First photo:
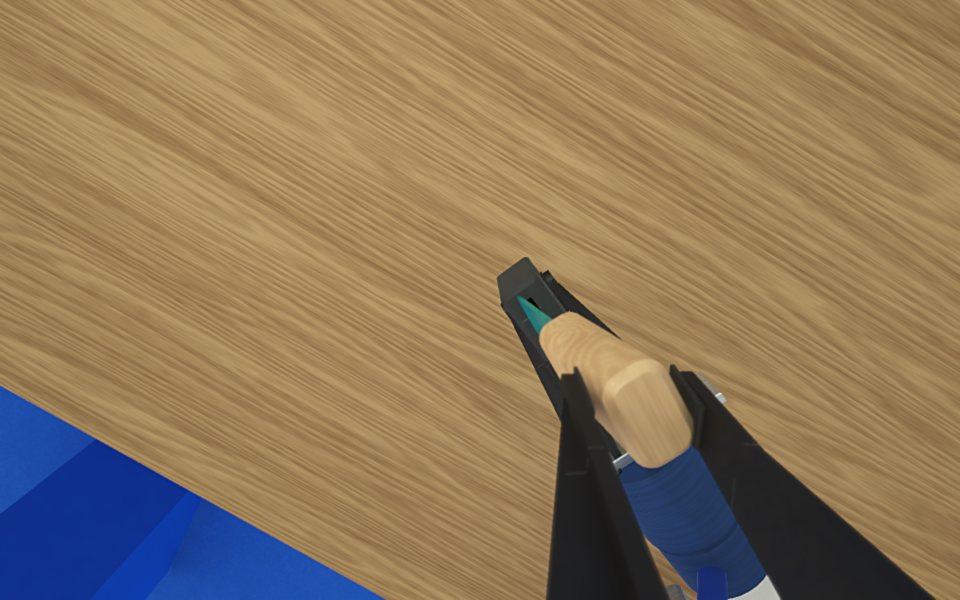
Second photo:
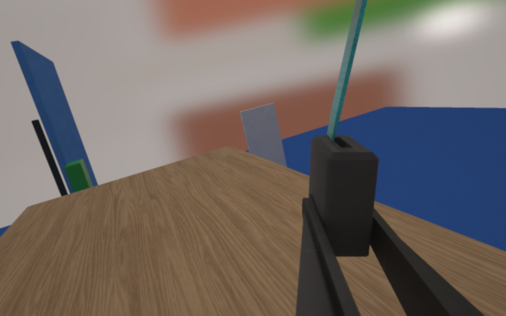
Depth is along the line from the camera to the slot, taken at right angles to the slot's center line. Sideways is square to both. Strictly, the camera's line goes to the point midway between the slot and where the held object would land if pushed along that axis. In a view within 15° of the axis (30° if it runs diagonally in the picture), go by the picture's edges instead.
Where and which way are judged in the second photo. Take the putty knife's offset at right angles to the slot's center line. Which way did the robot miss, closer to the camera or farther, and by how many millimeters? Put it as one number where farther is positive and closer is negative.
+4.3 mm
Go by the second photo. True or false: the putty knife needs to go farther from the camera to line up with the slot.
False
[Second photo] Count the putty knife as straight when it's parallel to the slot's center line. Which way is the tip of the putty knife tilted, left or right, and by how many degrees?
Left, 9 degrees
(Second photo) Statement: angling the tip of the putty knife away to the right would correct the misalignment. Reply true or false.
true
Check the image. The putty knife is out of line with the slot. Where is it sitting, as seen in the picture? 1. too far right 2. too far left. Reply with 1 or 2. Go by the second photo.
2
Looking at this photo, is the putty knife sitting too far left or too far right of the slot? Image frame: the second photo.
It's sitting too far left.
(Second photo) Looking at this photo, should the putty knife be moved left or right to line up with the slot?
It should be moved right.
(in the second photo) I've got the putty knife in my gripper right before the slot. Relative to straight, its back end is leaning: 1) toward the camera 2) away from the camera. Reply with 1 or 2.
2
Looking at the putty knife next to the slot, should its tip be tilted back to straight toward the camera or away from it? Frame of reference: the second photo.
Its tip should be tilted back away from the camera.
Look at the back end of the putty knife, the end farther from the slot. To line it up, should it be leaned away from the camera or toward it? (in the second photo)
Toward it
